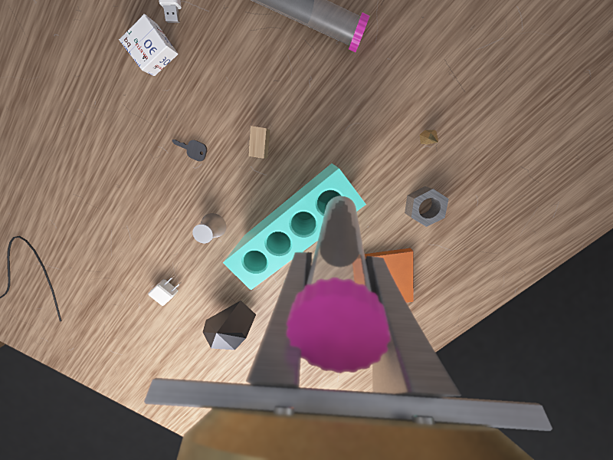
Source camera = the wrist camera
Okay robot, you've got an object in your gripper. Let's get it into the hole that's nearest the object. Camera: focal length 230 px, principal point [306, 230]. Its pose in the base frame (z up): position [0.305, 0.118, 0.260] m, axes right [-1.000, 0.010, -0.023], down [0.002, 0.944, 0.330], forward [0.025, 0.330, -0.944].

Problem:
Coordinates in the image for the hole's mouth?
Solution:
[330, 203]
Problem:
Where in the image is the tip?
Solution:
[340, 210]
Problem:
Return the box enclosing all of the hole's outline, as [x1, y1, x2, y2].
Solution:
[317, 190, 343, 215]
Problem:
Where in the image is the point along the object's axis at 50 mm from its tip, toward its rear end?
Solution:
[339, 237]
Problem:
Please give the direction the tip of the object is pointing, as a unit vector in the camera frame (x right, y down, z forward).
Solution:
[0.15, -0.37, 0.92]
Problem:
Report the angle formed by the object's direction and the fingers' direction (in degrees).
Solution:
31°
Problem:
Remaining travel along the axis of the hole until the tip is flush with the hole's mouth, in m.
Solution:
Unclear when looking along the axis: probably 0.0310 to 0.0520 m. A side view would help.
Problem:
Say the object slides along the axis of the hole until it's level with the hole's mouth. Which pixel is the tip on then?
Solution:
[335, 199]
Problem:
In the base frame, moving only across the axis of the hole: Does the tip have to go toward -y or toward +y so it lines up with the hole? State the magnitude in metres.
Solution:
+y, 0.0031 m
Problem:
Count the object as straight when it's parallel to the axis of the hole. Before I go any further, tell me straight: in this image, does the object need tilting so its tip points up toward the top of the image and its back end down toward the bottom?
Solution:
No
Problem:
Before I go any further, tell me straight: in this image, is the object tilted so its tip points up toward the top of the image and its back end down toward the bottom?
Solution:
Yes
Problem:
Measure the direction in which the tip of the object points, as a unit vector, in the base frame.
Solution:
[-0.12, -0.05, -0.99]
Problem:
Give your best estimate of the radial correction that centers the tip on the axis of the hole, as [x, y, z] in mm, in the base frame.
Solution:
[4.8, 3.1, 0.0]
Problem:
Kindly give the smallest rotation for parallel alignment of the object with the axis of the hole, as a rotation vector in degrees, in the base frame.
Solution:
[3, -7, 0]
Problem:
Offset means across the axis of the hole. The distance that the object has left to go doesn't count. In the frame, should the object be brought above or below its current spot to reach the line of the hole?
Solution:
Below
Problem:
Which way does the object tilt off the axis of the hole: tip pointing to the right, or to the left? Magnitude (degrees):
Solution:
Right, 7°
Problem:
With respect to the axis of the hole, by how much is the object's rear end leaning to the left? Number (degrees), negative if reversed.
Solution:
7
